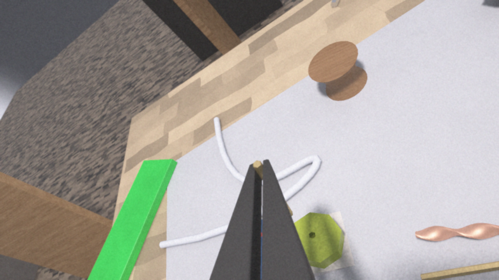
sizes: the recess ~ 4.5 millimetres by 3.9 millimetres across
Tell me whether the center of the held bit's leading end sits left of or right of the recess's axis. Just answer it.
left

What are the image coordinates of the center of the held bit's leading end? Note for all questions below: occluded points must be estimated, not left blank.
[289, 214]

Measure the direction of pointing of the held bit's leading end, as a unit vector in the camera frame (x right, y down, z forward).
[0.37, 0.59, 0.72]

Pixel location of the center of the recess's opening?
[312, 234]

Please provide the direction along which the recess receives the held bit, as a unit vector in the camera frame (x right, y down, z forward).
[0.37, 0.59, 0.72]

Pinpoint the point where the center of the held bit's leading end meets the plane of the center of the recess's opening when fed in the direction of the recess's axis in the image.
[307, 241]

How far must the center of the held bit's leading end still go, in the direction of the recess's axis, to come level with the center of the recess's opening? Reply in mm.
38 mm

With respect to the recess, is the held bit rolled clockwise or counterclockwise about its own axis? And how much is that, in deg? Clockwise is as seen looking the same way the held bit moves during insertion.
Can't tell exactly from this view: somewhere between 18 degrees clockwise and 19 degrees counterclockwise. I'd look again from closer, or from another side.

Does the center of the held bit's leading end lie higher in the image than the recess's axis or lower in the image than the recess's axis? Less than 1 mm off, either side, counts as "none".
lower
